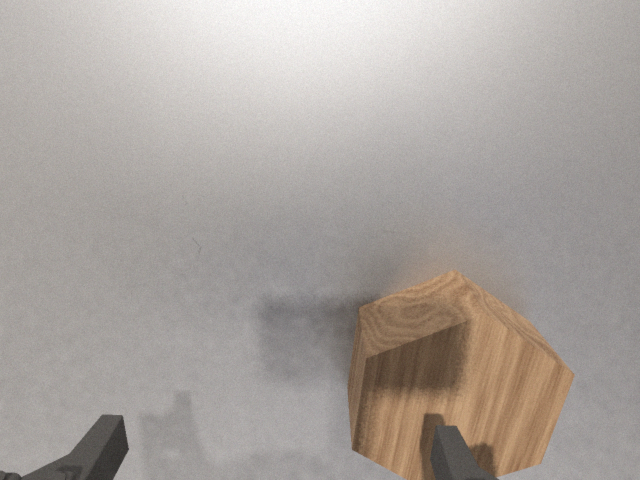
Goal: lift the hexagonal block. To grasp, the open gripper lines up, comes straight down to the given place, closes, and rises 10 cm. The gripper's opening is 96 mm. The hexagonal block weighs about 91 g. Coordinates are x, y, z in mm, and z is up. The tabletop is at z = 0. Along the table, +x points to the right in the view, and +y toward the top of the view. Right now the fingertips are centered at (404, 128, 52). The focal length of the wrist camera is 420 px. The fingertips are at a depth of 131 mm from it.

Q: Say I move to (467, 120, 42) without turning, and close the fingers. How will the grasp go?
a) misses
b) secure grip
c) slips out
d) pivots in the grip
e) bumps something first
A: a
